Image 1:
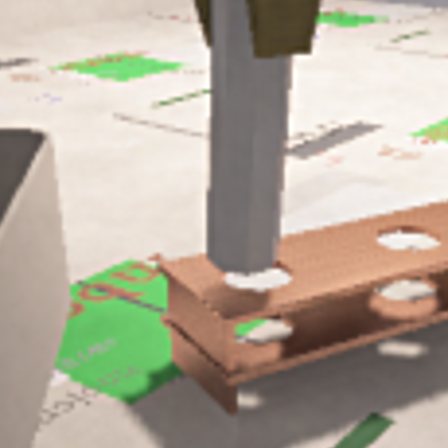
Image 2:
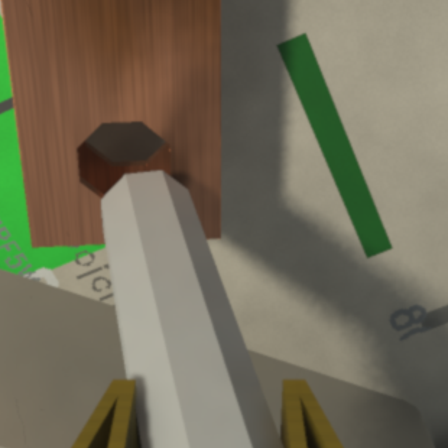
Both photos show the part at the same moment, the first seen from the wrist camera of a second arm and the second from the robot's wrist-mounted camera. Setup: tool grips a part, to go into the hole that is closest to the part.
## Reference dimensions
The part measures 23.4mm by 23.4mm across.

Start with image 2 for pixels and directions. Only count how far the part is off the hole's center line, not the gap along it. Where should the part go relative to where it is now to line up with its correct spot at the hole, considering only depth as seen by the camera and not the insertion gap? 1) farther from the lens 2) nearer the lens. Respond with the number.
2

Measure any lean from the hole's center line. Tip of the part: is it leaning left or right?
Left.

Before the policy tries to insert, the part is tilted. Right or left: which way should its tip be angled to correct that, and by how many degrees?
Right, 8 degrees

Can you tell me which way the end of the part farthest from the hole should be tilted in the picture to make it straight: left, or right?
Left

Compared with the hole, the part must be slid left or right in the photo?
Left

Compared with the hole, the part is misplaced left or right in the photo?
Right

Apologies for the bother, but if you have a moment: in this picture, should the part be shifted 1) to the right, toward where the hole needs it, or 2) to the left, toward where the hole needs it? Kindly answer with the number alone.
2
